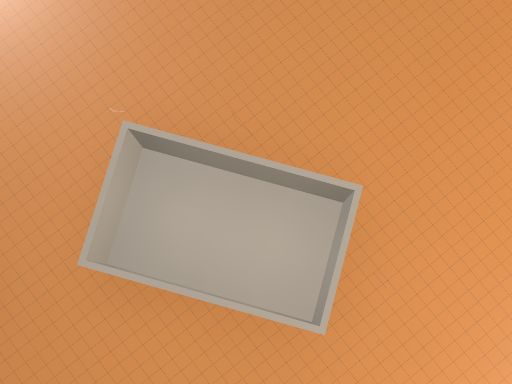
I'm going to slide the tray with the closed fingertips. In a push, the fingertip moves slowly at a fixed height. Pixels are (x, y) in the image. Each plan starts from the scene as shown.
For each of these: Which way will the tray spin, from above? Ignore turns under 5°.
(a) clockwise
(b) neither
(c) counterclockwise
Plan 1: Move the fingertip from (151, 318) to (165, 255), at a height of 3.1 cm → a
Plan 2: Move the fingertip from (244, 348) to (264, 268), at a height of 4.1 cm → c
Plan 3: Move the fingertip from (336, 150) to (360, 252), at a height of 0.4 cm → a
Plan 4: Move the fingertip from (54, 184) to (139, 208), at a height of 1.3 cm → b
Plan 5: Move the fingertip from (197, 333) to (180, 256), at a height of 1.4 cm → a
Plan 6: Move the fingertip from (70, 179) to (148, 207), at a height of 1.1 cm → b
